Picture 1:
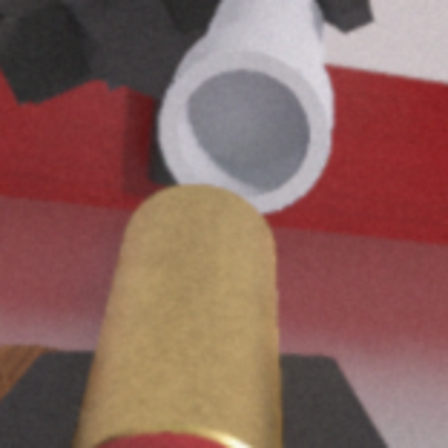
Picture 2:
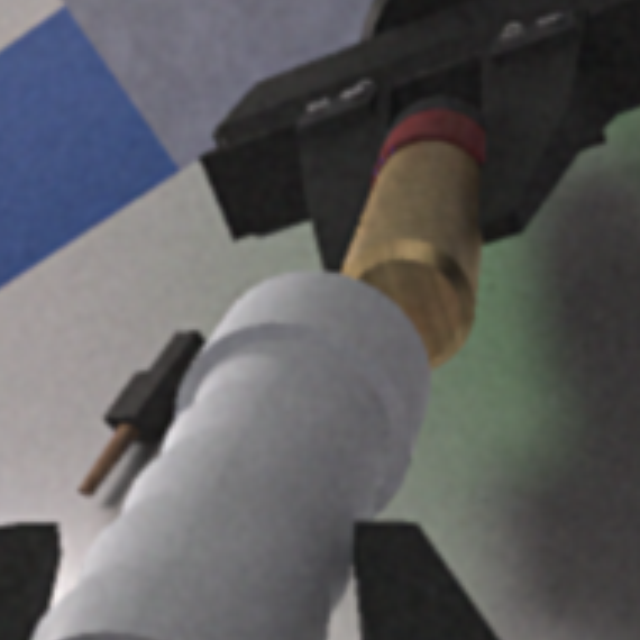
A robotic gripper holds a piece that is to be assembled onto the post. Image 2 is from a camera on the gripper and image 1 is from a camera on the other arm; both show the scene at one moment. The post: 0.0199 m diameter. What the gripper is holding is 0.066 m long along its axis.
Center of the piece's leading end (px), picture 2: (321, 375)
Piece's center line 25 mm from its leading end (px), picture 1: (256, 86)
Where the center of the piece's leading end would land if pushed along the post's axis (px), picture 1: (242, 210)
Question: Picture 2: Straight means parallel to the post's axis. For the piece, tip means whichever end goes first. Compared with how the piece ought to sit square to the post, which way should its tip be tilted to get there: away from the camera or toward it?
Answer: Away from the camera
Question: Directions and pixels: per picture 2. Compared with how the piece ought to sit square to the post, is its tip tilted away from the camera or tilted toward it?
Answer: Toward it
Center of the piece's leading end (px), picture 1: (244, 135)
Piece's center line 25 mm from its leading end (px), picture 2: (269, 479)
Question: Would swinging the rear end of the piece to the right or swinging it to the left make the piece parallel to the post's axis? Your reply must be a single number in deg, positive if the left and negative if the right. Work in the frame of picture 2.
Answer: -3.5
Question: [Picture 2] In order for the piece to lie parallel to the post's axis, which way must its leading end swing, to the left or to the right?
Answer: Left
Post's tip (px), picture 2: (402, 313)
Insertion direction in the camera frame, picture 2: [0.15, -0.51, 0.84]
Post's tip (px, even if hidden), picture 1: (199, 248)
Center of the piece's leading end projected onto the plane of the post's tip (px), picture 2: (351, 290)
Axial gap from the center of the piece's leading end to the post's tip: 29 mm
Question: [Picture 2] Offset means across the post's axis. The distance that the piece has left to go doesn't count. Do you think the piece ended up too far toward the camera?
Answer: Yes
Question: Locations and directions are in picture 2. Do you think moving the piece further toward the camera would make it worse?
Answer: Yes
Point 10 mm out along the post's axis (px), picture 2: (395, 341)
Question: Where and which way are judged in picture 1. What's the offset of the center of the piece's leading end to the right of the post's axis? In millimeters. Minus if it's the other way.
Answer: 5
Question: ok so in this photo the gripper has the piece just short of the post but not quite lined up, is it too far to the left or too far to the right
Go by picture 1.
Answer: too far to the right
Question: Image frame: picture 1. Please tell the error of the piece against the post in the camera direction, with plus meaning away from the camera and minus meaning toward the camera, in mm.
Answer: -6 mm
